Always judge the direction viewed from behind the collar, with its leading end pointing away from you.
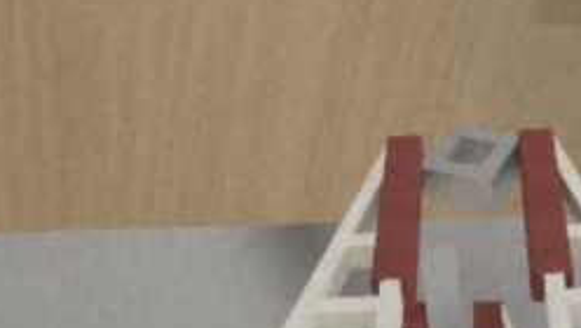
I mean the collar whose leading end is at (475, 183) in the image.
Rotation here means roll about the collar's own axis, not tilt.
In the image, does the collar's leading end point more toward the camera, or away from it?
away
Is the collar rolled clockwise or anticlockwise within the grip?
clockwise
